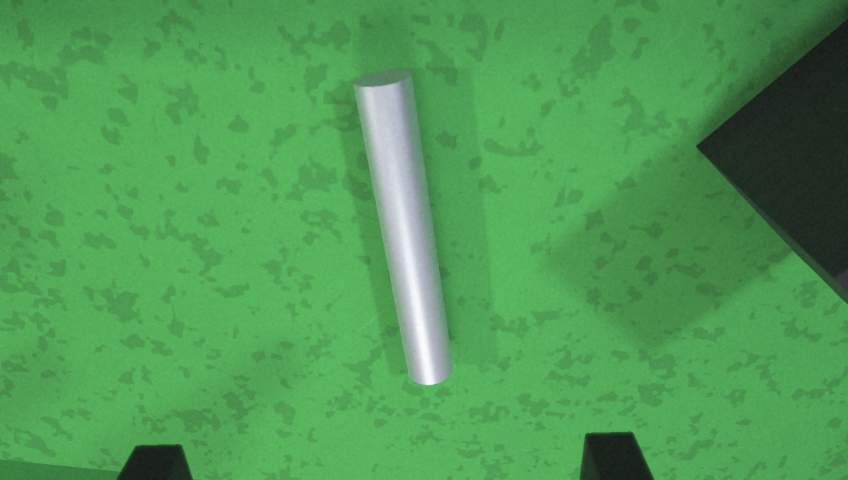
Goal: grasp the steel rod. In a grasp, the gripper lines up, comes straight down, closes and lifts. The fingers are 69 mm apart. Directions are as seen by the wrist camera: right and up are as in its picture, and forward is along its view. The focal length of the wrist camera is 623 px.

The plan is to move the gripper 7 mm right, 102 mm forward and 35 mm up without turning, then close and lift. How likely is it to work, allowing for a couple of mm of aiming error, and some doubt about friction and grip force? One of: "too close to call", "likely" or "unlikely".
likely

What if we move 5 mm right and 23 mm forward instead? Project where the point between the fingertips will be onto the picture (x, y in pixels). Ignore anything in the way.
(414, 434)

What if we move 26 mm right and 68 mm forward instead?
(489, 385)

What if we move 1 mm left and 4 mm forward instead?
(379, 466)

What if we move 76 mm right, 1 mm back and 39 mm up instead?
(819, 257)

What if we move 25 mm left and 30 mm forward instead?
(284, 422)

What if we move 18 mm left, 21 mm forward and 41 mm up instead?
(308, 242)
